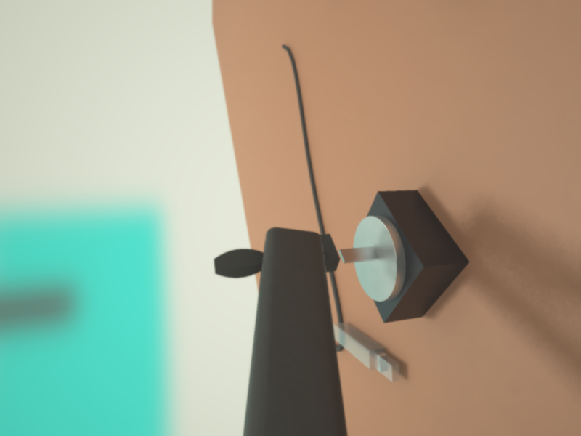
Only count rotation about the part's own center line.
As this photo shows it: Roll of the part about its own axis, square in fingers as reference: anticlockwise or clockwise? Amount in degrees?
12° clockwise
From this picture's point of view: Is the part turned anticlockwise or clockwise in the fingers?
Clockwise
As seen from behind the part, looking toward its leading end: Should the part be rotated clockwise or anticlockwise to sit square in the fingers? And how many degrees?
12° anticlockwise
